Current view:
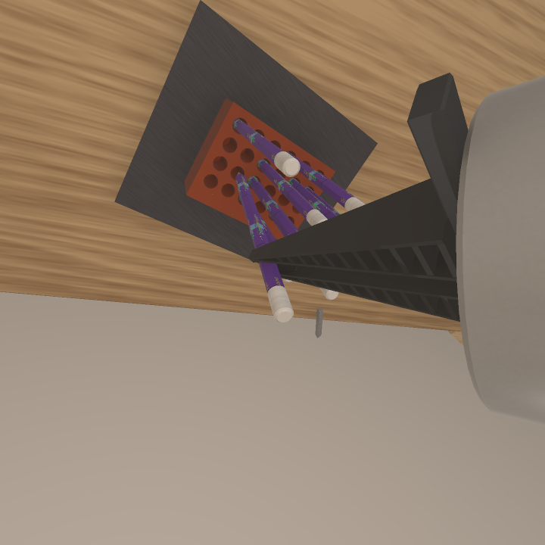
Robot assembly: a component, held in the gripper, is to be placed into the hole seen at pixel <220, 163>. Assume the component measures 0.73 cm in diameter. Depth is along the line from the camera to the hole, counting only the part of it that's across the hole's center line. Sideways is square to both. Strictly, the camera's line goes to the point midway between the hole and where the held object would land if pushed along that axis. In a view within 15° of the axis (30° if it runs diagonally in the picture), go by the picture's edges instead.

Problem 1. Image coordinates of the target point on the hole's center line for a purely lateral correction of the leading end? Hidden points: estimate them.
[221, 166]
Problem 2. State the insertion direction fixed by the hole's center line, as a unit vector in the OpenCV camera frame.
[-0.26, -0.51, 0.82]
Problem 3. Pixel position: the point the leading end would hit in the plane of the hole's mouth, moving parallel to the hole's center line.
[236, 169]
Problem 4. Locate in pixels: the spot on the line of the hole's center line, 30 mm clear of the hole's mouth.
[226, 175]
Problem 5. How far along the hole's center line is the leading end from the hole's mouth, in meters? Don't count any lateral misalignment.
Unclear from this far: roughly 0.0020 to 0.0270 m. A closer look would settle it.
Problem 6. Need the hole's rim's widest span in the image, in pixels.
15
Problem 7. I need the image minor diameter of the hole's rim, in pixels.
14
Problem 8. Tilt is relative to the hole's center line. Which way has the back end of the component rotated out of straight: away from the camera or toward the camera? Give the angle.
Away from the camera, 2.7°
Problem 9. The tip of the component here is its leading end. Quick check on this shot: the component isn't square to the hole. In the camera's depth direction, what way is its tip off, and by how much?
Toward the camera, 2.7°
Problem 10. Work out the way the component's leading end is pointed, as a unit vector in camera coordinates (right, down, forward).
[-0.20, -0.60, 0.78]
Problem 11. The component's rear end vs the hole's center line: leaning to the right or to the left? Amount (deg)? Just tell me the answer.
5.9° left
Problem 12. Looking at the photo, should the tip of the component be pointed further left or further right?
It should be pointed further left.
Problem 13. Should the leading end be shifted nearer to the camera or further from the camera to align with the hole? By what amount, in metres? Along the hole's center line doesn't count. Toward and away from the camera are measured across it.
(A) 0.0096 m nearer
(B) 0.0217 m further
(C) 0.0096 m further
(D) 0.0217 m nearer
A
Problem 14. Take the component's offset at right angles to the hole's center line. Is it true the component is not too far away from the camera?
No
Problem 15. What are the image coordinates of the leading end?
[238, 172]
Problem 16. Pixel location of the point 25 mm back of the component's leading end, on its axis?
[243, 187]
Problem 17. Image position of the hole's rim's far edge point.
[224, 170]
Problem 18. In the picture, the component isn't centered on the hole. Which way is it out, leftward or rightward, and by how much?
Rightward, 7.6 mm
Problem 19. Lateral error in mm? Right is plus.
7.6 mm
